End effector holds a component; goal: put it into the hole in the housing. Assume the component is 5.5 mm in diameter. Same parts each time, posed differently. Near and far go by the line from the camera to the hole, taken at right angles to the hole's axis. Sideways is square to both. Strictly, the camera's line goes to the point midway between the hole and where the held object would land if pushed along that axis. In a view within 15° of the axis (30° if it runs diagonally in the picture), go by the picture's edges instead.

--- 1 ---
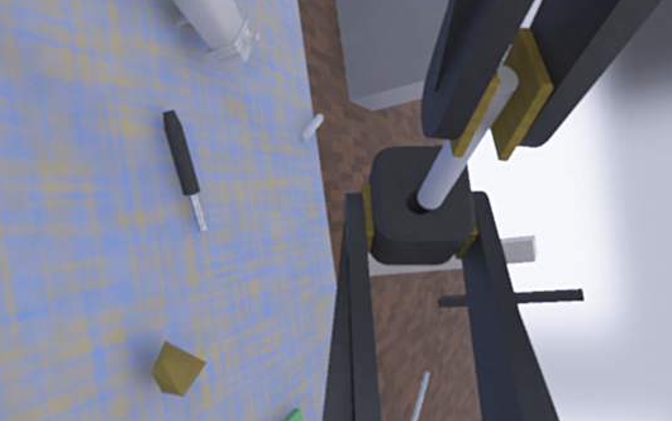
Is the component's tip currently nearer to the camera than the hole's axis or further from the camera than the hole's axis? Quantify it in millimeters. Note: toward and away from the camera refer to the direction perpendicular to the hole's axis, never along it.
Further, 1.0 mm
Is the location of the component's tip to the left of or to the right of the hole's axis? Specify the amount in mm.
Right, 1.7 mm

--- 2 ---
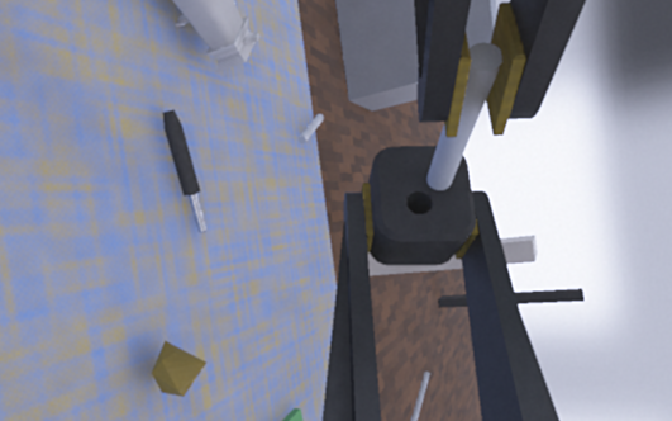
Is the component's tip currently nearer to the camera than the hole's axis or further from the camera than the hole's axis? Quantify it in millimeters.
Further, 6.3 mm
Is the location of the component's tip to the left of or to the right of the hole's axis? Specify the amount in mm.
Right, 1.9 mm

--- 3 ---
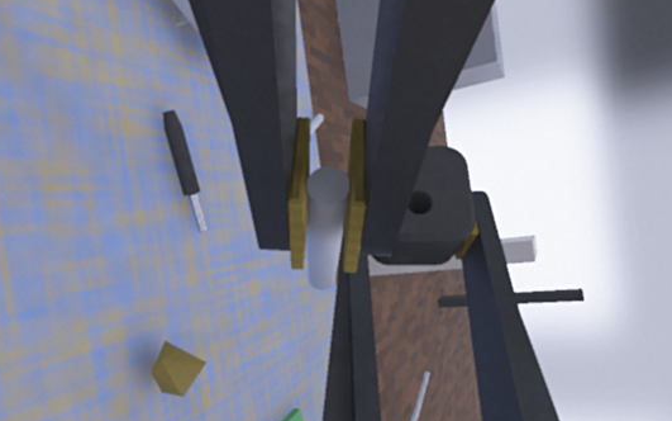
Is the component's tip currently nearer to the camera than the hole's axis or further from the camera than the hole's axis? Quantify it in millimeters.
Nearer, 26.7 mm
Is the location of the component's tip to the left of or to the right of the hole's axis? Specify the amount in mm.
Left, 15.3 mm

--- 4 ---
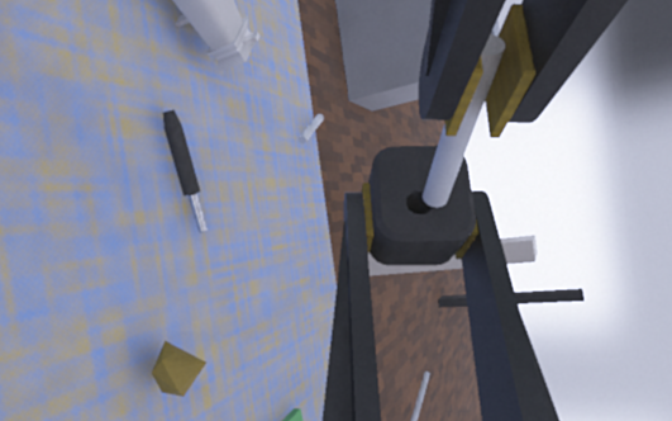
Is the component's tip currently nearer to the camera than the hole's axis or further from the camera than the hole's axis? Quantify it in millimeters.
Further, 1.9 mm
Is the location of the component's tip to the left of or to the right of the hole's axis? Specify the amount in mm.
Right, 2.7 mm

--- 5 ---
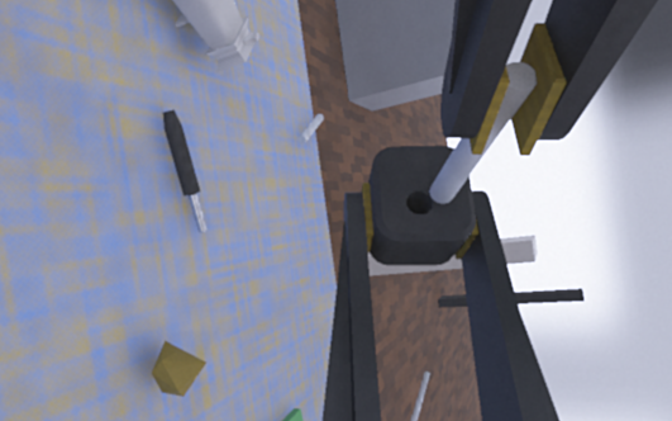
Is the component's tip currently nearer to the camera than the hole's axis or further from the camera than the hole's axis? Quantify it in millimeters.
Further, 4.2 mm
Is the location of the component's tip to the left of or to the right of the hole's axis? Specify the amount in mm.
Right, 3.6 mm

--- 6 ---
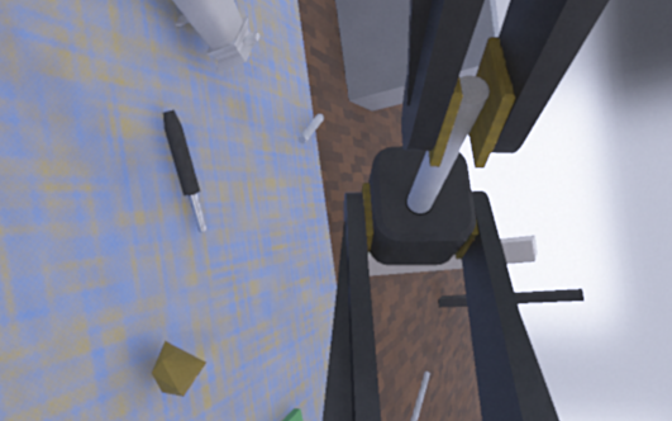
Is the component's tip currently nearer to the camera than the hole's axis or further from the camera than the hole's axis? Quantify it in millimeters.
0.0 mm
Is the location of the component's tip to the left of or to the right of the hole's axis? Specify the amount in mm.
0.0 mm

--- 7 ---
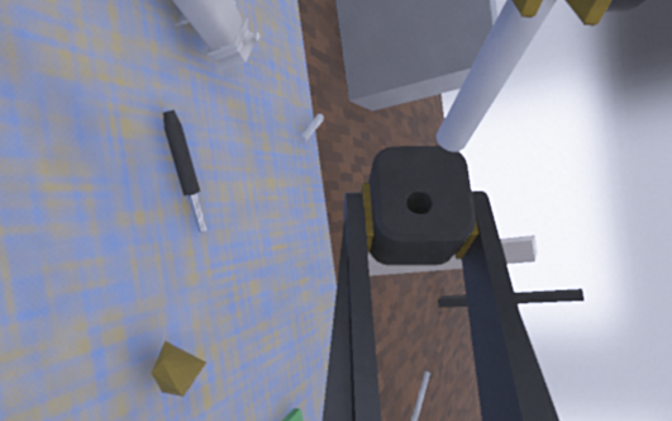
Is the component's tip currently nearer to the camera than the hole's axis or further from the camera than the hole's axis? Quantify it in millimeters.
Nearer, 1.7 mm

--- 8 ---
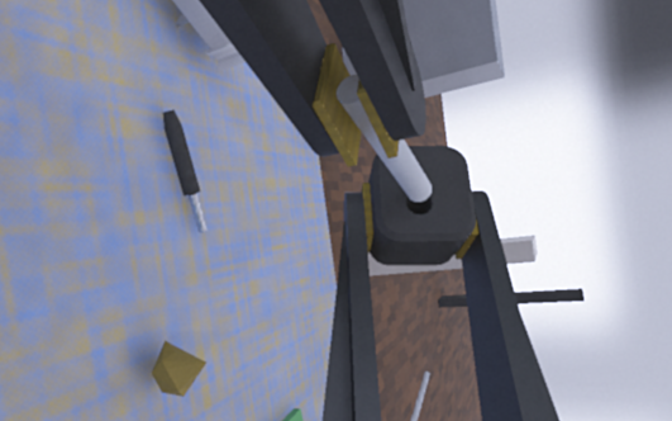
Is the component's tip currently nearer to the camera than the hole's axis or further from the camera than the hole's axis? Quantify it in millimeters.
Further, 1.2 mm
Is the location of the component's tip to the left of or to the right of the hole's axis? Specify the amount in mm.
Left, 1.0 mm
